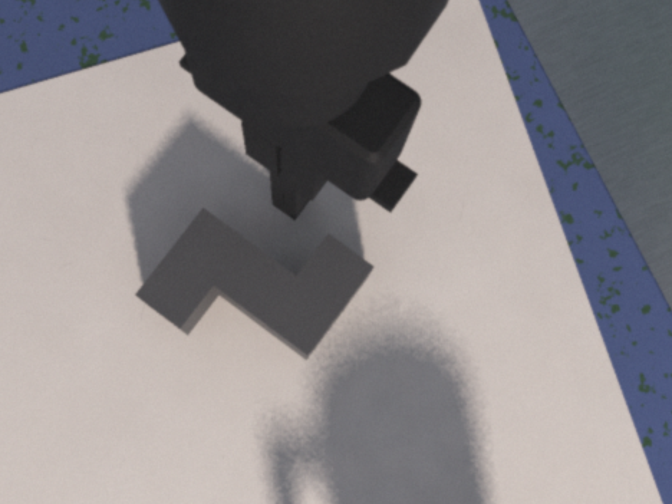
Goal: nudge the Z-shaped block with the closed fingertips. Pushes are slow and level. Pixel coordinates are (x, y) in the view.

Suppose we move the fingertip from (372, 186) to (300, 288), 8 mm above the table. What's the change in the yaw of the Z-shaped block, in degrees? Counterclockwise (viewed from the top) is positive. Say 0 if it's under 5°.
-19
